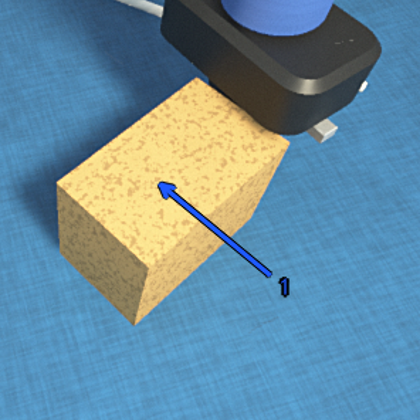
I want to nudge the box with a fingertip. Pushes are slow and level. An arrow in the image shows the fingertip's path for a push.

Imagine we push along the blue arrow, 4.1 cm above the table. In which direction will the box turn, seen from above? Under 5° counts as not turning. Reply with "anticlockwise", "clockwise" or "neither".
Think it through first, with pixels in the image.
The push goes from (269, 274) to (161, 185).
In the image, it goes mostly left.
The center of mass is at (164, 202). Projected to the push's height, it's at (168, 191).
The push's line passes through the center of mass.
Pushing left, through the center of mass, slides it with almost no turn.
Answer: neither
